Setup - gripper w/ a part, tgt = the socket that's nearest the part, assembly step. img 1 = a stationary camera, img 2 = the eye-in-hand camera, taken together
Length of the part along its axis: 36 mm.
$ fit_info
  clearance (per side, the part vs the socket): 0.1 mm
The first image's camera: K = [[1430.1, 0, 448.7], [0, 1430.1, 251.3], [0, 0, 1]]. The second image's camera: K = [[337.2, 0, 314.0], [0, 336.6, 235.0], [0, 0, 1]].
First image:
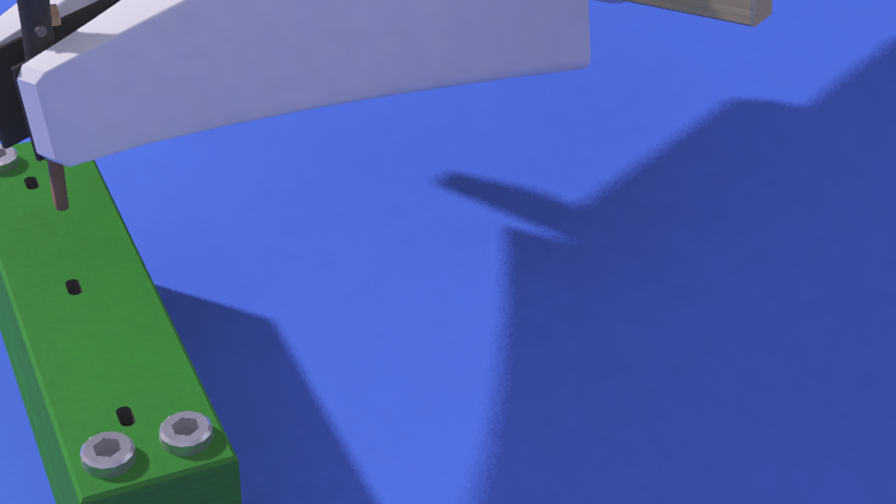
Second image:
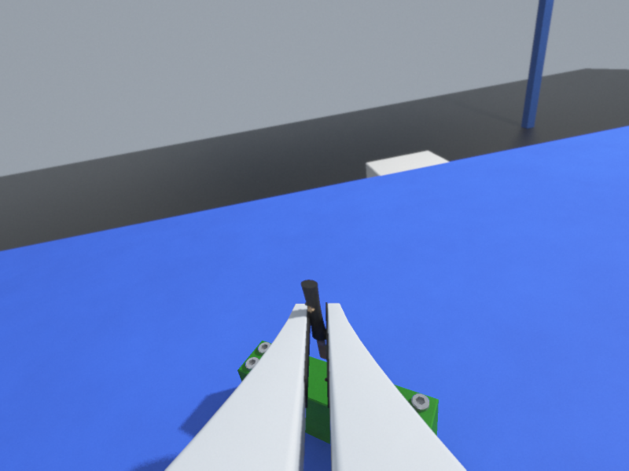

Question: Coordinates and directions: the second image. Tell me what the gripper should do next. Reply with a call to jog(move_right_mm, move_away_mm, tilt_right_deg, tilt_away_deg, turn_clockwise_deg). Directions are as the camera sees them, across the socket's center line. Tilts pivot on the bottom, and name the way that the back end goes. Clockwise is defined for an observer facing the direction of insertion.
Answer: jog(0.0, 0.0, 0, 0, 0)
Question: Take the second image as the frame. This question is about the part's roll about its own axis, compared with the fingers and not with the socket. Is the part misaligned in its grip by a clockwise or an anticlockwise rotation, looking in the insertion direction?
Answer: Clockwise
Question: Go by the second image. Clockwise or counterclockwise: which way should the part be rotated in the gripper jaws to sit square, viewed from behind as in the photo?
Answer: Counterclockwise
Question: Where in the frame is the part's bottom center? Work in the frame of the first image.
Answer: x=60, y=204
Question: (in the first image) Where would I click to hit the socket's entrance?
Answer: x=73, y=287
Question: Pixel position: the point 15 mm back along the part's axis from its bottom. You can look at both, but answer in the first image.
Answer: x=47, y=103
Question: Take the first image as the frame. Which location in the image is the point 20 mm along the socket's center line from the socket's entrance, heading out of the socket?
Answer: x=54, y=162
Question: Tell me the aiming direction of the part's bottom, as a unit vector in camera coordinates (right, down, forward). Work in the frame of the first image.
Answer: [-0.04, 0.82, 0.57]
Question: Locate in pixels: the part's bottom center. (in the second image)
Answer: x=324, y=357
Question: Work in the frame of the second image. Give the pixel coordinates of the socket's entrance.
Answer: x=328, y=380
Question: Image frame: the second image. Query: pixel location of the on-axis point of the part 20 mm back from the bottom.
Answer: x=316, y=319
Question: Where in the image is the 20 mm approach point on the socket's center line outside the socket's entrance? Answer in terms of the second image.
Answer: x=322, y=345
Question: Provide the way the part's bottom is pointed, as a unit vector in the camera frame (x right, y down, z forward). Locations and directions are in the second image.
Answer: [0.16, 0.86, 0.48]
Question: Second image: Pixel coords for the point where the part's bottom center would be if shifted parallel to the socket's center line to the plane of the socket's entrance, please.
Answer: x=328, y=380
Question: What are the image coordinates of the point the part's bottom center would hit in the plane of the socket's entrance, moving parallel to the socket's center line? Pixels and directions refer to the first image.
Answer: x=73, y=287
